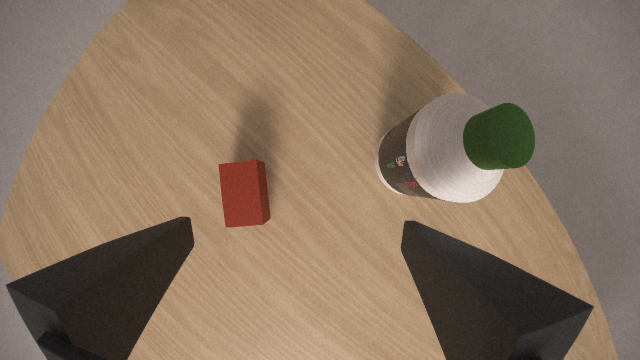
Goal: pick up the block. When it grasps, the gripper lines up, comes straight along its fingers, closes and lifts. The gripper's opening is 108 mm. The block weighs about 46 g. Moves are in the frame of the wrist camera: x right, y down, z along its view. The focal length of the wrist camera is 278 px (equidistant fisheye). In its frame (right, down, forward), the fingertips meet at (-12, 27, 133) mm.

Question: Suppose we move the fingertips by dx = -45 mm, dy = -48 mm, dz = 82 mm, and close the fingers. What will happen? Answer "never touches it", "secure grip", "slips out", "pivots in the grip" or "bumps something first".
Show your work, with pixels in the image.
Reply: Open fingertips: (187, 154) and (315, 154)
Their height above the table: 22 mm
Way in: clear.
The fingers overlap it by 16 mm from their tips.
Width at the pads: 29 mm
Once gripped, the pads press on it head-on.
Weight: about 46 g
Center of mass: (245, 193)
The pads can hold that.
Answer: secure grip
